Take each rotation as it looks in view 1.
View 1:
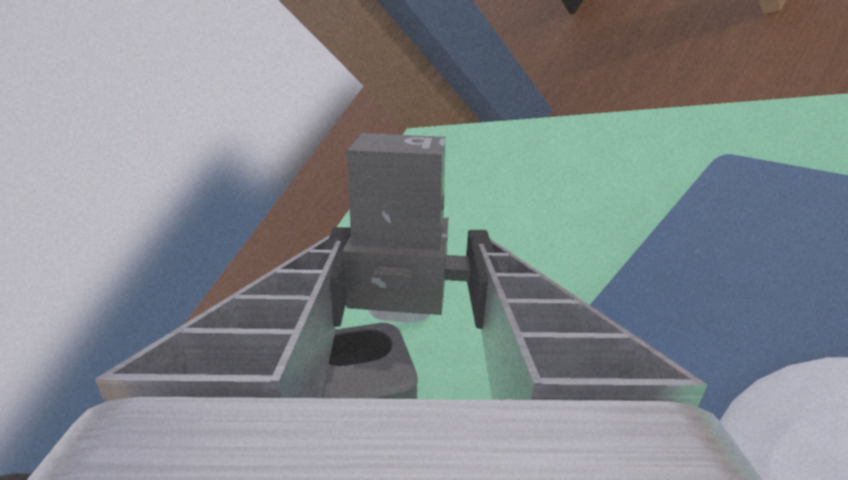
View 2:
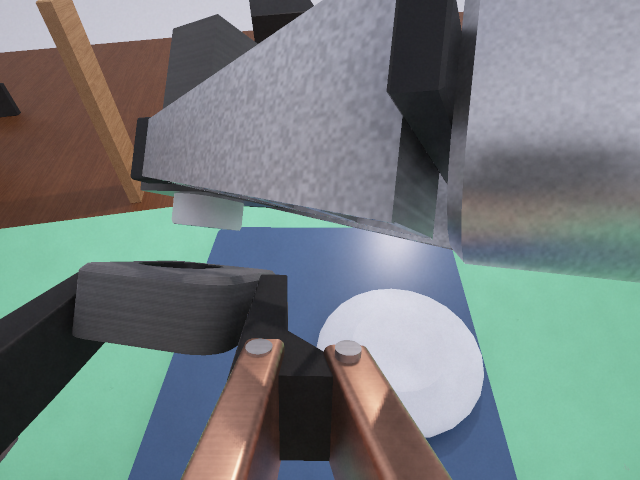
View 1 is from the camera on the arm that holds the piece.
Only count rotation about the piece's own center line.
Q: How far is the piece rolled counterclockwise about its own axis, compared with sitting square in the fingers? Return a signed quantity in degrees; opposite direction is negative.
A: -6
